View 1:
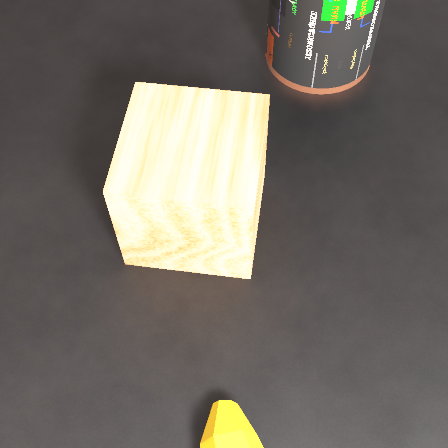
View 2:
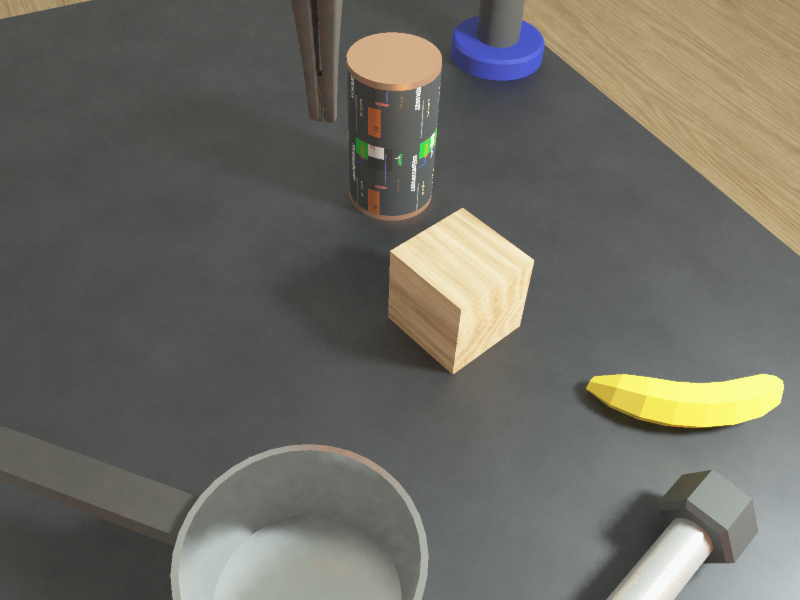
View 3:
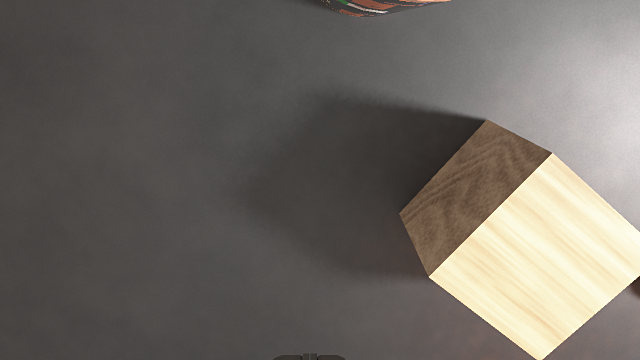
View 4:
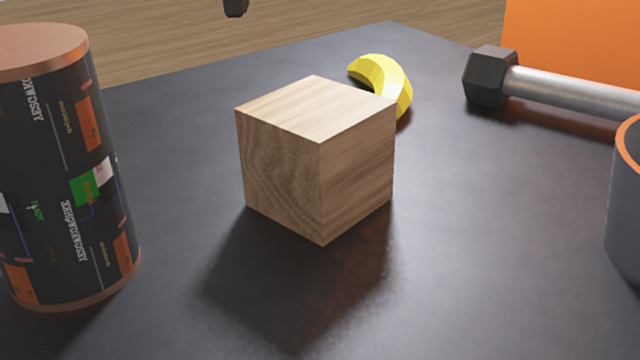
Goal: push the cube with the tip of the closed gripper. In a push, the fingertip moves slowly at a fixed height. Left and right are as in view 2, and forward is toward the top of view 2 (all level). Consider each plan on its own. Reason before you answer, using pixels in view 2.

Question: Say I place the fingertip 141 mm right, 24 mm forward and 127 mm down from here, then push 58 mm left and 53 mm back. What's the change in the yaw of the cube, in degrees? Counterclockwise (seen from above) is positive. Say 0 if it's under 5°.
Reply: Center of mass: (457, 290)
Path: (525, 249) to (449, 302)
Looking along the push, its line passes 6 mm right of the center of mass.
Pushing on the right turns it counterclockwise.
Answer: 26

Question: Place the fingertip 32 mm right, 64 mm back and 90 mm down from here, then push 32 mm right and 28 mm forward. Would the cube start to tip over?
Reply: Center of mass: (457, 290)
Path: (373, 302) to (424, 271)
The push is 51 mm up, and the edge of the base is 34 mm past the center of mass.
Tipping takes table friction over about 0.7, and most tables have less.
Answer: No

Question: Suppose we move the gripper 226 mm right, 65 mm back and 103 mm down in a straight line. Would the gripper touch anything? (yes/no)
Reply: Path of the gripper's tip: (323, 118) to (679, 324)
Height above the table: 141 mm to 38 mm
Nothing is in the way.
Answer: no

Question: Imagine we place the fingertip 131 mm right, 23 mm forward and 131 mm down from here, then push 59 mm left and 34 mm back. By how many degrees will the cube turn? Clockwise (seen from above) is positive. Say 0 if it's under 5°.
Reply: Center of mass: (457, 290)
Path: (511, 254) to (432, 286)
Looking along the push, its line passes 27 mm right of the center of mass.
Pushing on the right turns it counterclockwise.
Answer: -38

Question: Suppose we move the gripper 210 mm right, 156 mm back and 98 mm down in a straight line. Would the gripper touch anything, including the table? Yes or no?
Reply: Path of the gripper's tip: (323, 118) to (691, 443)
Height above the table: 141 mm to 43 mm
Nothing is in the way.
Answer: No

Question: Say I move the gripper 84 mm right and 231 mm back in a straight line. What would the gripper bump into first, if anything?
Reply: Path of the gripper's tip: (323, 118) to (498, 471)
Height above the table: 141 mm to 141 mm
Nothing is in the way.
Answer: Nothing

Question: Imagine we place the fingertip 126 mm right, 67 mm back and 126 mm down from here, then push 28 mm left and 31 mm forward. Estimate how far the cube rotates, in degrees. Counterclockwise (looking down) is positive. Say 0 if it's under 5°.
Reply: Center of mass: (457, 290)
Path: (518, 346) to (473, 309)
Looking along the push, its line passes 8 mm right of the center of mass.
Pushing on the right turns it counterclockwise.
Answer: 12
